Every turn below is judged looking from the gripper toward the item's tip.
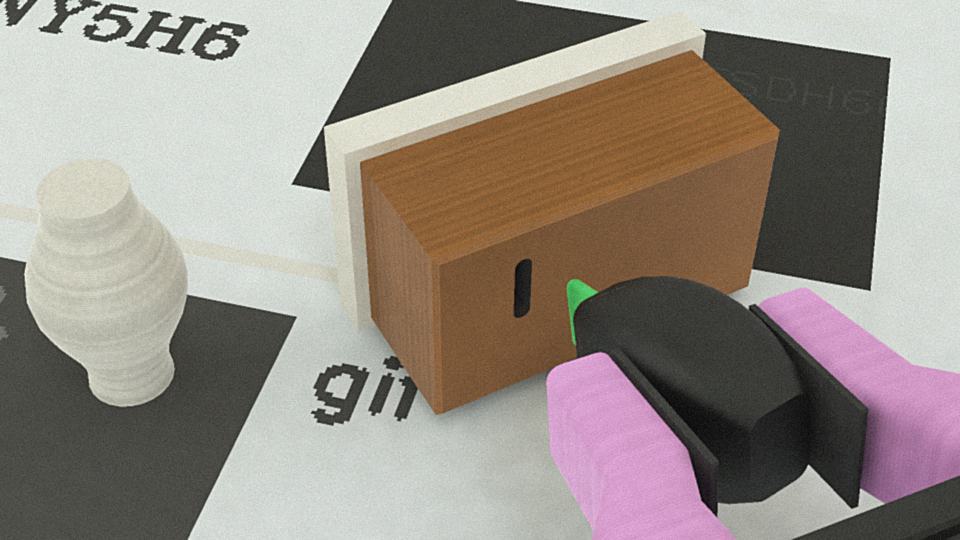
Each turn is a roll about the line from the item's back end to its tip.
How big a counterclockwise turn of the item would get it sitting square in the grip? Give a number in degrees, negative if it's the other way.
-3
